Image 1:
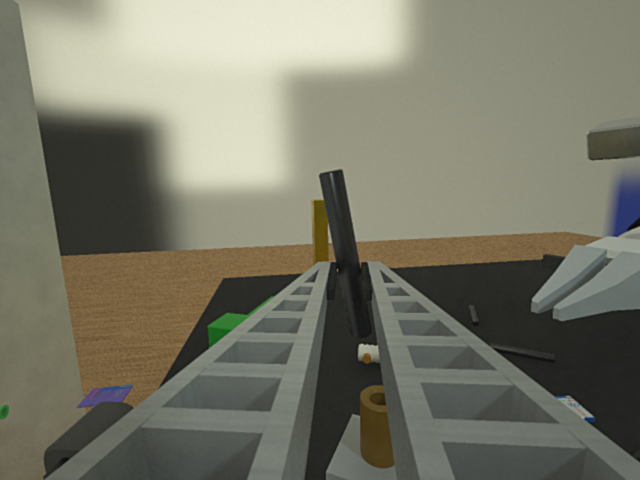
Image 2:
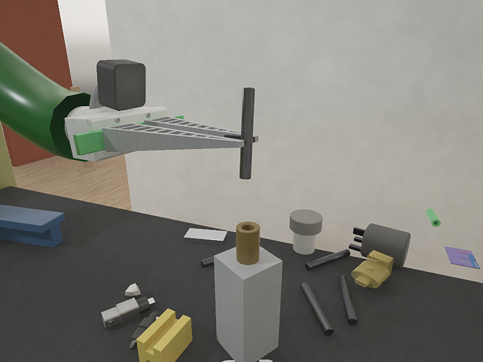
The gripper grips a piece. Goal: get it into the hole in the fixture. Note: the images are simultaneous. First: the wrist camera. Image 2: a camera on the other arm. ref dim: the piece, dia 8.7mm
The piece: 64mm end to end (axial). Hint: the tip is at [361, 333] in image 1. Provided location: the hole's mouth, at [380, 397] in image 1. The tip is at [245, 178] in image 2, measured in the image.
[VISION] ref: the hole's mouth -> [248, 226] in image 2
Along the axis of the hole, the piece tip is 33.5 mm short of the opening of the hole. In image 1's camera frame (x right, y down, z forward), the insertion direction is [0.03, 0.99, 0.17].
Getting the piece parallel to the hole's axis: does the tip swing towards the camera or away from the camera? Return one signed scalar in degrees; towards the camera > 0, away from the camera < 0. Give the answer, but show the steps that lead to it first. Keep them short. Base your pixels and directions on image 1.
If it were straight, the piece would be seen about 64° from end-on
It's seen about 60° from end-on
Its tail end leans 64 - 60 = 4° towards the camera, so its tip points away from the camera
Answer: 4

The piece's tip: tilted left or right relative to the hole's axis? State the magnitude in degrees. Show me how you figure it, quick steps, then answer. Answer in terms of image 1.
Tip at [361, 333]
50 mm back along its center line: [337, 209]
If it were straight, that would be at [360, 206]
The difference has a component of 22.1 px left
At about 2.74 px/mm, that's 22.1 / 2.74 = 8.1 mm
Its tail end leans asin(8.1 / 50) = 9° that way, so its tip points right
Answer: right, 9°

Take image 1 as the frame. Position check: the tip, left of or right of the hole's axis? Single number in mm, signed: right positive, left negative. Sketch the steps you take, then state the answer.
Tip at [361, 333], hole at [380, 397]
Gap along the axis ≈ 33.5 mm
Pushed straight in, it lands at [361, 409]
Its miss has a component of 18.7 px left
Scale that way ≈ 2.39 px/mm
Offset = 18.7 / 2.39 = 7.8 mm
Answer: -7.8

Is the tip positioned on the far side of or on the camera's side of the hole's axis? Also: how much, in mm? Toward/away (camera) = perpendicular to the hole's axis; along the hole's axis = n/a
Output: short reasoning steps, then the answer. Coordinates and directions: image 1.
Image 1: tip at [361, 333], hole at [380, 397]
Image 2: tip at [245, 178], hole at [248, 226]
Let g be the gap along the axis, d the offset away from image 1's camera, and s the offset to the right in image 1
s ≈ -7.8 mm
In image 1 it looks 22.1 mm out along the axis: 0.82 g + 0.58 d + 0.02 s = 22.1
In image 2 it looks 35.0 mm out along the axis: 0.88 g - 0.29 d - 0.38 s = 35.0
Solving: g = 33.5 mm, d = -8.9 mm
Answer: camera's side, 8.9 mm
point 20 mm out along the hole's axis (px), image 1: [380, 354]
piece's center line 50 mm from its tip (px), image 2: [248, 108]
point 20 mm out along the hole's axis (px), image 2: [248, 201]
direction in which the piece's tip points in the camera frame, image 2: [-0.04, 0.98, 0.17]
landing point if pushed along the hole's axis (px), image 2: [245, 219]

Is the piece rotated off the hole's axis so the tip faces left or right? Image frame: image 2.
left
